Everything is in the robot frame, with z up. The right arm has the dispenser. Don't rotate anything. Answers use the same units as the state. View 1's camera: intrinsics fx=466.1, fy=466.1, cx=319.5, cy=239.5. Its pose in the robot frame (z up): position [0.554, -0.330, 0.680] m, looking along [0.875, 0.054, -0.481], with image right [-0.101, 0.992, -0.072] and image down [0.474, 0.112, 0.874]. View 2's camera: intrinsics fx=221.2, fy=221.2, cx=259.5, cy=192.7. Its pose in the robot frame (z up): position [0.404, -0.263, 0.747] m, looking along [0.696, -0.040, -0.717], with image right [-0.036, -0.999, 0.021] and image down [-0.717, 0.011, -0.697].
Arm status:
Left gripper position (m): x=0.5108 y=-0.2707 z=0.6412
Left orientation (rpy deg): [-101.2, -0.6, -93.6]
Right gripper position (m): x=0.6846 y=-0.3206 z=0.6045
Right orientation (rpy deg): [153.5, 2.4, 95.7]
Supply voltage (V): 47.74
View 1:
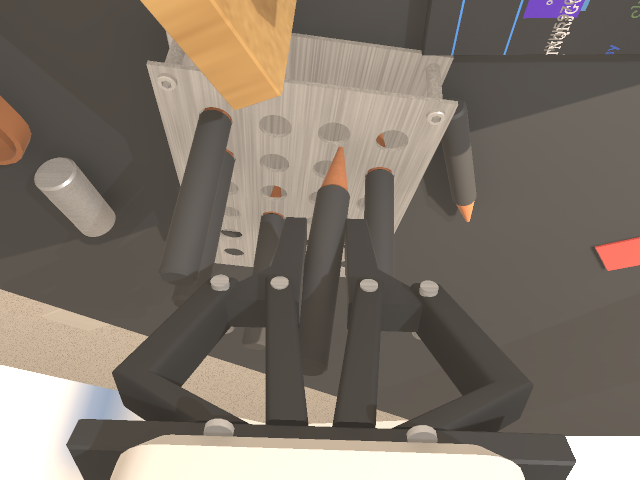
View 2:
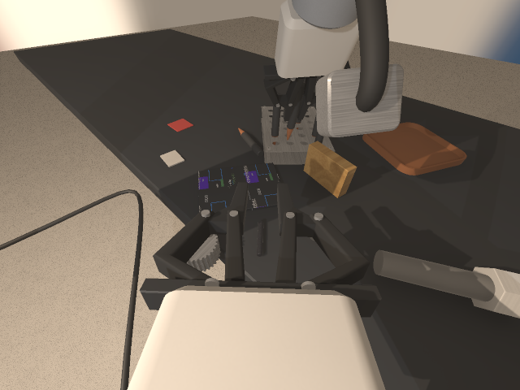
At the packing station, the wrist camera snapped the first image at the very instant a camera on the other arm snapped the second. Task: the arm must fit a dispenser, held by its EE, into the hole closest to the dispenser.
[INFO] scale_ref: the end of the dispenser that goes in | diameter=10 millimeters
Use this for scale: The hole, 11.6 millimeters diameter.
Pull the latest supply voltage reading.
47.74 V

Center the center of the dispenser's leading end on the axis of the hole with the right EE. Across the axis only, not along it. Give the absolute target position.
x=0.6789 y=-0.3239 z=0.6045
